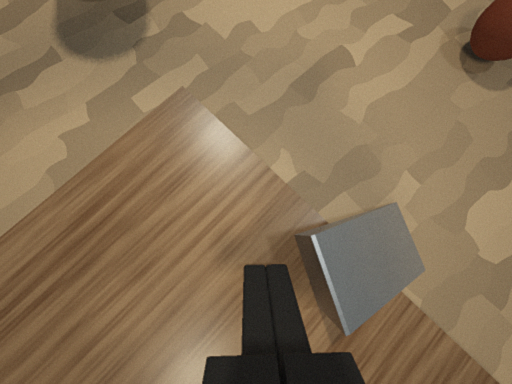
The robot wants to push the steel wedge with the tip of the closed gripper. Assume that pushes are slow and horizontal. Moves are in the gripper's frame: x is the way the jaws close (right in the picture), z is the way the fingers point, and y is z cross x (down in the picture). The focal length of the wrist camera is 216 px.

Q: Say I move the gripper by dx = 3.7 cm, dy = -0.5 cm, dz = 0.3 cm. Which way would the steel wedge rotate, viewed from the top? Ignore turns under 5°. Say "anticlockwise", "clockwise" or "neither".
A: neither
